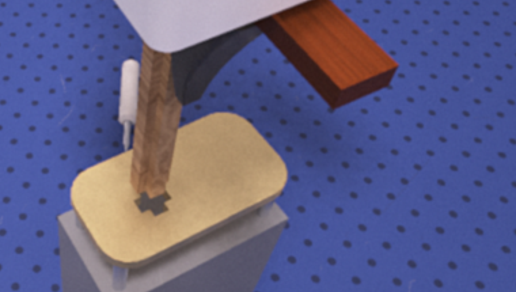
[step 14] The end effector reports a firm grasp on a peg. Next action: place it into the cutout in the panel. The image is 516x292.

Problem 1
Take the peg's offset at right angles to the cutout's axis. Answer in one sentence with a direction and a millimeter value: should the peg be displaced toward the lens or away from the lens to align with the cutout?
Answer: It should be displaced 2 mm toward the lens.
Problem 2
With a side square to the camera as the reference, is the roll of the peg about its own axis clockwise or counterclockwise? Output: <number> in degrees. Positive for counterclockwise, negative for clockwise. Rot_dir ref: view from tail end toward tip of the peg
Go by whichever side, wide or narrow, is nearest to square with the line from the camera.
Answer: 35
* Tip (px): (149, 181)
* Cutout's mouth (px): (152, 199)
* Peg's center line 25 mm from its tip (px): (155, 135)
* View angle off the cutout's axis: 32°
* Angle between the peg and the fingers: 3°
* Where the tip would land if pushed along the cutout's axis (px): (147, 193)
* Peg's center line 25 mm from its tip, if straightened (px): (155, 135)
